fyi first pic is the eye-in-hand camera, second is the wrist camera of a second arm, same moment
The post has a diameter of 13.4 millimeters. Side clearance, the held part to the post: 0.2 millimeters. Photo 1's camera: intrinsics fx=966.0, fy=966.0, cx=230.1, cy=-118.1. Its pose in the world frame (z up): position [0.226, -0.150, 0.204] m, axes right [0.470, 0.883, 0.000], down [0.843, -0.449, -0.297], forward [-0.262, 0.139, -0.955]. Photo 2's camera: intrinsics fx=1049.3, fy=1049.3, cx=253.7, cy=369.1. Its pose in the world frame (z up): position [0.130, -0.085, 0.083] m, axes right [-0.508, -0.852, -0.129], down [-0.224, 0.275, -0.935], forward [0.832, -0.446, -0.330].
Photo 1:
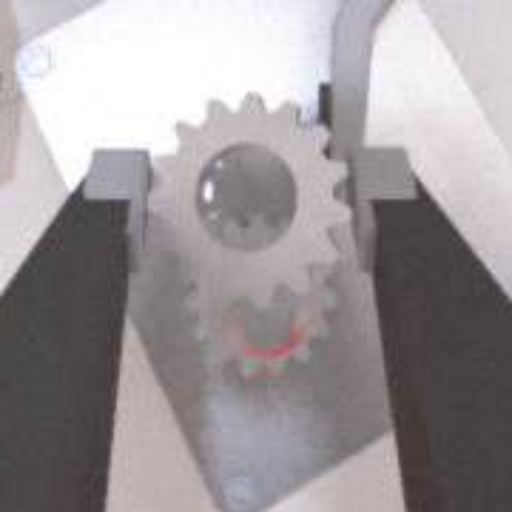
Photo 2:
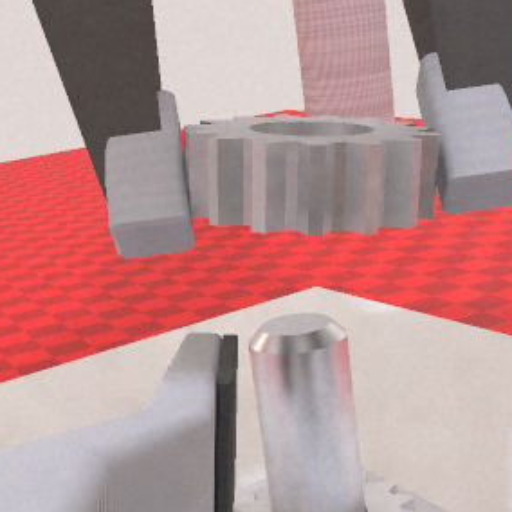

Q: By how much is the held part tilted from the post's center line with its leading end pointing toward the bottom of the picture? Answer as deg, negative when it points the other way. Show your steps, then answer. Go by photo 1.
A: Leading end at (253, 196)
10 mm back along its center line: (245, 196)
If it were straight, that would be at (255, 197)
The difference has a component of 0.7 px toward the top of the picture
At about 7.94 px/mm, that's 0.7 / 7.94 = 0.1 mm
Its back end leans asin(0.1 / 10) = 1° that way, so its leading end points toward the bottom of the picture
Answer: +1
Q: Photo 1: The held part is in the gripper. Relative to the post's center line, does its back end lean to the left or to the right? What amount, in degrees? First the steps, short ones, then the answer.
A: Leading end at (253, 196)
10 mm back along its center line: (245, 196)
If it were straight, that would be at (255, 197)
The difference has a component of 10.4 px to the left
At about 7.55 px/mm, that's 10.4 / 7.55 = 1.4 mm
Its back end leans asin(1.4 / 10) = 8° that way, so its leading end points to the right
Answer: left, 8°
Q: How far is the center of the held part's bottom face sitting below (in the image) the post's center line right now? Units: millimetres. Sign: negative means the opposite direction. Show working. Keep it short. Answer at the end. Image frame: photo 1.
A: Leading end at (253, 196), post at (265, 313)
Gap along the axis ≈ 18.6 mm
Pushed straight on, it lands at (251, 195)
Its miss has a component of 118.9 px toward the top of the picture
Scale that way ≈ 6.77 px/mm
Offset = 118.9 / 6.77 = 17.6 mm
Answer: -17.6
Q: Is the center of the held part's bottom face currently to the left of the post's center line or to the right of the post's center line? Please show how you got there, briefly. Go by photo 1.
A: Leading end at (253, 196), post at (265, 313)
Gap along the axis ≈ 18.6 mm
Pushed straight on, it lands at (251, 195)
Its miss has a component of 13.7 px to the left
Scale that way ≈ 6.33 px/mm
Offset = 13.7 / 6.33 = 2.2 mm
Answer: left
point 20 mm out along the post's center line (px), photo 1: (270, 333)
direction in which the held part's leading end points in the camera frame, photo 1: [0.14, 0.30, 0.94]
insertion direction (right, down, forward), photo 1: [0.00, 0.30, 0.95]
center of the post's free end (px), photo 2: (295, 323)
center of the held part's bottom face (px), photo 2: (309, 209)
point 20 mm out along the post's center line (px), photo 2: (277, 175)
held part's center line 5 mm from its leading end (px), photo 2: (310, 164)
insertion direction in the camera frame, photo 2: [0.13, 0.94, 0.33]
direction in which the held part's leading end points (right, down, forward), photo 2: [-0.01, 0.94, 0.34]
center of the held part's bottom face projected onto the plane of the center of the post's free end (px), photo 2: (326, 363)
